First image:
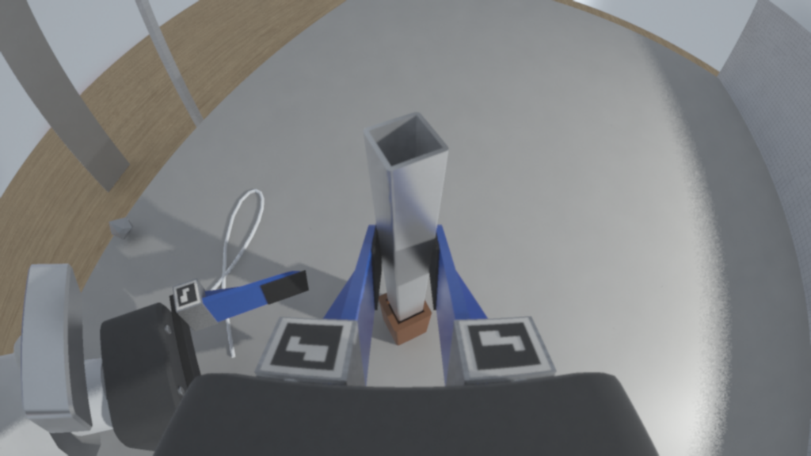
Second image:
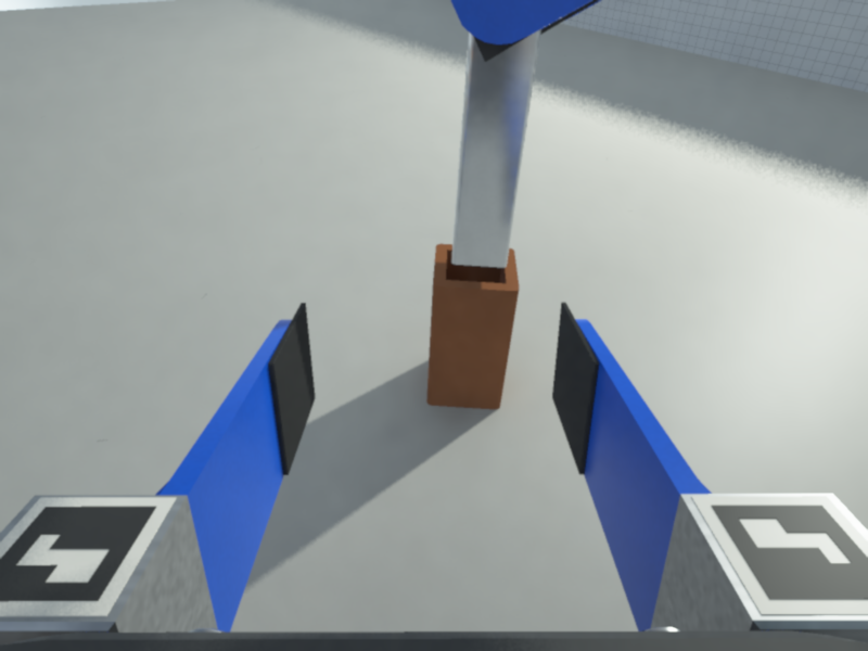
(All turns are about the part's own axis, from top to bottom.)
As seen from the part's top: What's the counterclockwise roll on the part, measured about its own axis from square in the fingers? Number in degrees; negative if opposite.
+26.5
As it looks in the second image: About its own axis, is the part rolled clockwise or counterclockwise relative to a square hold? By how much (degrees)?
counterclockwise, 26.5°
